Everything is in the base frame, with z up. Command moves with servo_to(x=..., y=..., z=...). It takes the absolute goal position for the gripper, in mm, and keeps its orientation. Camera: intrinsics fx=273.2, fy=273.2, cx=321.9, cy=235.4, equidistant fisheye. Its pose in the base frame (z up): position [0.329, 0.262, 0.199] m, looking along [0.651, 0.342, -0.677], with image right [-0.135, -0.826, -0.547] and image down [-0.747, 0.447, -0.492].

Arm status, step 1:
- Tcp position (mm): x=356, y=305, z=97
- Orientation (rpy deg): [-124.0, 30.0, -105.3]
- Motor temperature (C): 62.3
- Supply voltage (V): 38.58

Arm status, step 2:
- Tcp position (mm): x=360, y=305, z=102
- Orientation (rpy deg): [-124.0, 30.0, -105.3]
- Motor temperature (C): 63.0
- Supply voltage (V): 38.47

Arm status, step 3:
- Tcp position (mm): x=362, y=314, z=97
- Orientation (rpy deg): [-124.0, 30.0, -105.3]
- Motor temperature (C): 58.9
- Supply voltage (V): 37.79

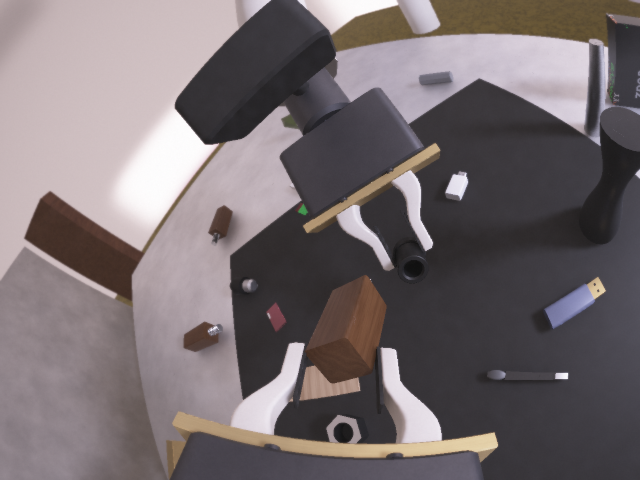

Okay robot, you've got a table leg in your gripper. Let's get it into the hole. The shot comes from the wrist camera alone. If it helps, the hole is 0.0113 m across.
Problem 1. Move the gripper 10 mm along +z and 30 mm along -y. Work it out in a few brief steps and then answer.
Now at x=362, y=314, z=97
Move by x=0, y=-30, z=10
x: 362 + 0 = 362
y: 314 - 30 = 284
z: 97 + 10 = 107
=> servo_to(x=362, y=284, z=107)
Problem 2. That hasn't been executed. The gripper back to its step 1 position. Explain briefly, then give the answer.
Now at x=362, y=314, z=97
Move by x=-6, y=-9, z=0
x: 362 - 6 = 356
y: 314 - 9 = 305
z: 97 + 0 = 97
=> servo_to(x=356, y=305, z=97)
